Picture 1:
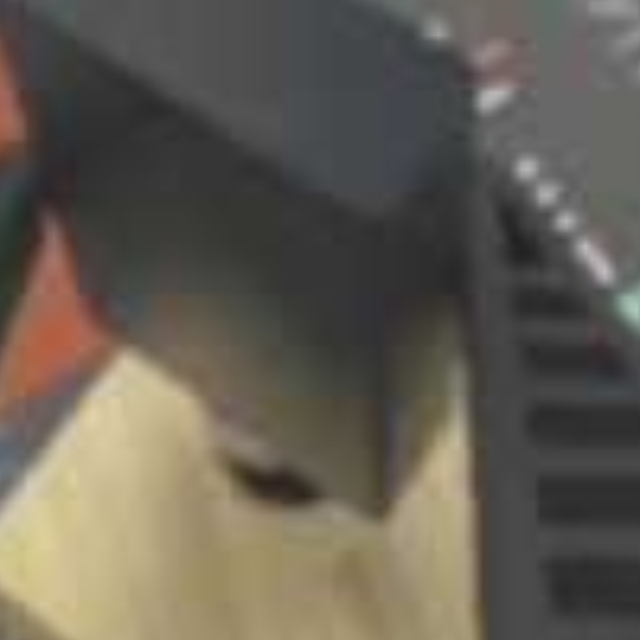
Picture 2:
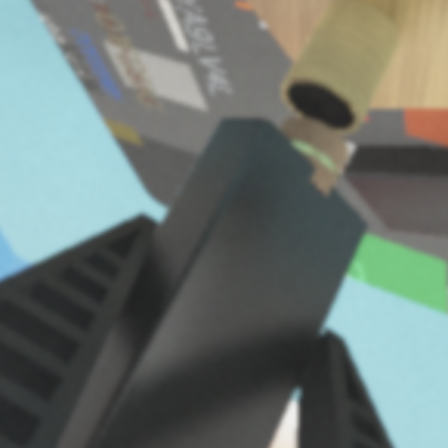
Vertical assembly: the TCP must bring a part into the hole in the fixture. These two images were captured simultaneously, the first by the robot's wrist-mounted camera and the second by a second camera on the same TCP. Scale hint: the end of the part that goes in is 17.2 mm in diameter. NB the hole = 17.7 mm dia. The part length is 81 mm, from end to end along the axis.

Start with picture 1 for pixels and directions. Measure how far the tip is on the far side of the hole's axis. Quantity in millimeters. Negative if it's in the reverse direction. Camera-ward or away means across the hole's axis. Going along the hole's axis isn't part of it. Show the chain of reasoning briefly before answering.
Picture 1: tip at x=270, y=391, hole at x=295, y=428
Picture 2: tip at x=316, y=137, hole at x=320, y=106
Let g be the gap along the axis, d the offset away from picture 1's camera, and s the offset to the right in picture 1
s ≈ -2.7 mm
In picture 1 it looks 4.2 mm out along the axis: 0.28 g + 0.96 d + 0.02 s = 4.2
In picture 2 it looks 6.7 mm out along the axis: 0.87 g + 0.49 d - 0.01 s = 6.7
Solving: g = 6.2 mm, d = 2.6 mm
Final answer: 2.6

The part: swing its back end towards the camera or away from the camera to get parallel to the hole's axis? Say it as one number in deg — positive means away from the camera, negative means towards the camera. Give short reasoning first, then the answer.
Tip at x=270, y=391
50 mm back along its center line: x=243, y=191
If it were straight, that would be at x=255, y=219
The difference has a component of 28.6 px away from the camera
At about 10.13 px/mm, that's 28.6 / 10.13 = 2.8 mm
Its back end leans asin(2.8 / 50) = 3° that way, so its tip points towards the camera
Final answer: -3

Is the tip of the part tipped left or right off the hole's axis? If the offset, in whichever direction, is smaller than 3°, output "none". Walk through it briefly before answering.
Tip at x=270, y=391
50 mm back along its center line: x=243, y=191
If it were straight, that would be at x=255, y=219
The difference has a component of 10.3 px left
At about 10.65 px/mm, that's 10.3 / 10.65 = 1.0 mm
Its back end leans asin(1.0 / 50) = 1° that way, so its tip points right
Final answer: none
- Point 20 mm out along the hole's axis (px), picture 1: x=292, y=372
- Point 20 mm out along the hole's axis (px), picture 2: x=282, y=176
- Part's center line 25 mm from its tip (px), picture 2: x=268, y=232
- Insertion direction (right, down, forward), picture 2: [0.42, -0.73, 0.54]
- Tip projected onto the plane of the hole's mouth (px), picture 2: x=327, y=116
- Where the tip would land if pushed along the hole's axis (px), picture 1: x=271, y=408

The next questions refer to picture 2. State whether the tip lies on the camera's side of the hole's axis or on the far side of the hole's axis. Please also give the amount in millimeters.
2.6 mm to the far side

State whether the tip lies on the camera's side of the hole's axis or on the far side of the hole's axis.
Far side
